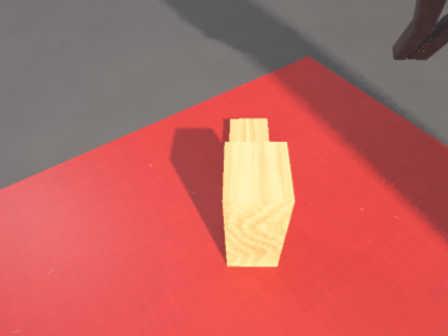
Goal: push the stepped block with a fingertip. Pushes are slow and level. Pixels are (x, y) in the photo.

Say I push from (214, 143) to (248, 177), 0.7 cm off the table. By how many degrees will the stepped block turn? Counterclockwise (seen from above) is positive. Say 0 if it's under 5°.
-26
